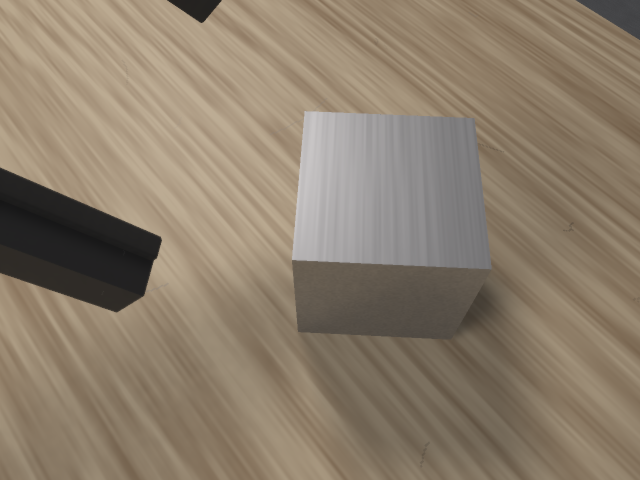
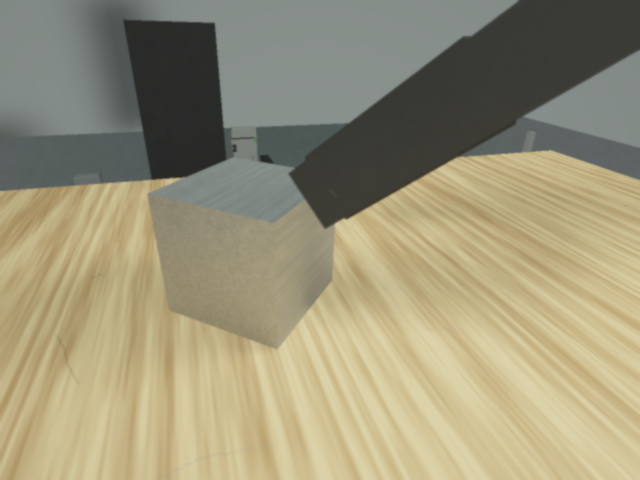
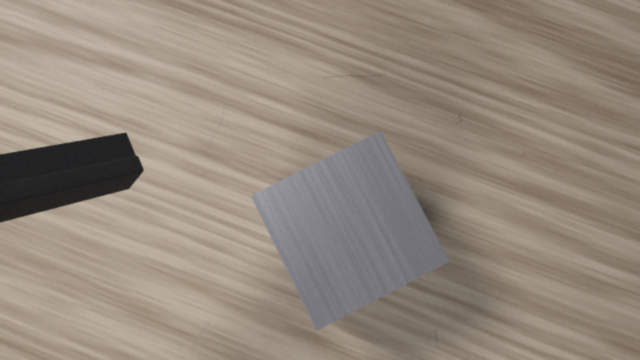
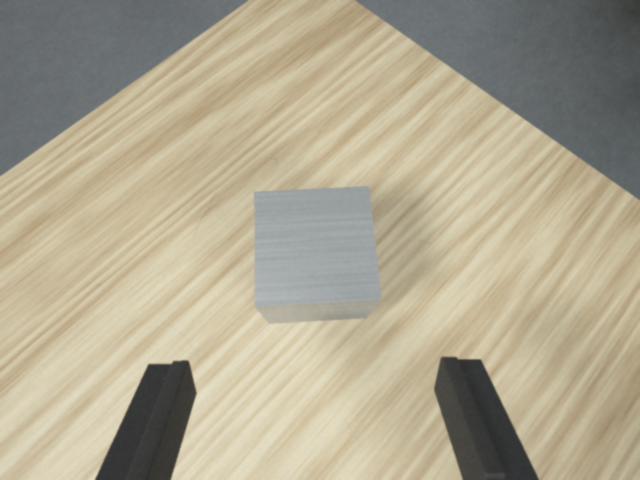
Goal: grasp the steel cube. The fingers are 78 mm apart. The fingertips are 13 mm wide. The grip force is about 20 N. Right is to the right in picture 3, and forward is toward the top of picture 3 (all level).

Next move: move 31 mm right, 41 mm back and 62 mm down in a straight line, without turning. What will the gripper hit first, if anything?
Nothing
